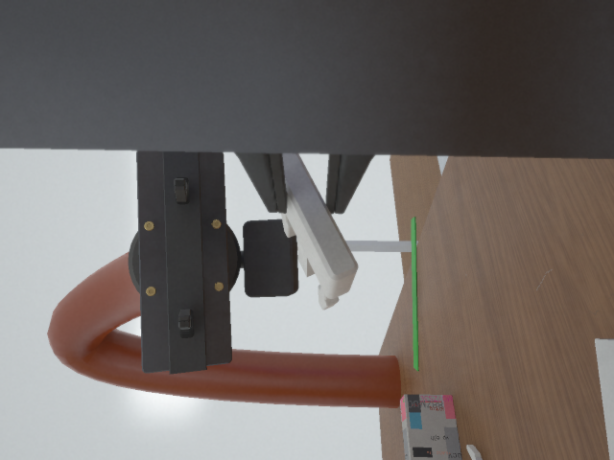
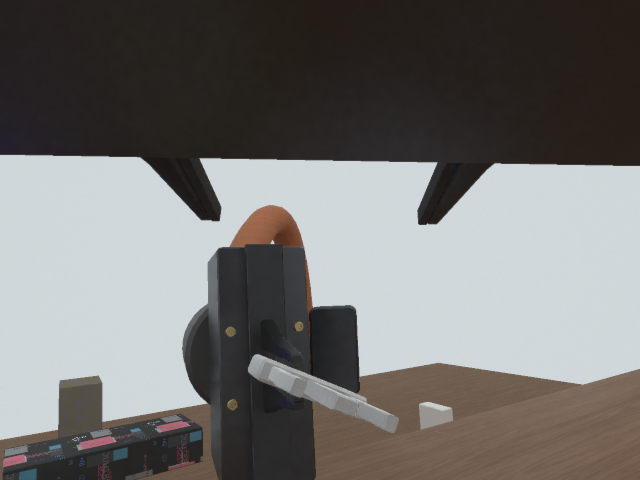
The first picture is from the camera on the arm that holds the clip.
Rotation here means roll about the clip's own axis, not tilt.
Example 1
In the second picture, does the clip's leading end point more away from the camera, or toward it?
Toward
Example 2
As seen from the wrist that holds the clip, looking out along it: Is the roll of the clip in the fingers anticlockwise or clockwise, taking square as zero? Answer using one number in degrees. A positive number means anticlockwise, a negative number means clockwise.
+26
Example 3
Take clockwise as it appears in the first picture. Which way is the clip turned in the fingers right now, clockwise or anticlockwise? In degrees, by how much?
26 deg anticlockwise
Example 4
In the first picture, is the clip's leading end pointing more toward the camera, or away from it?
Away
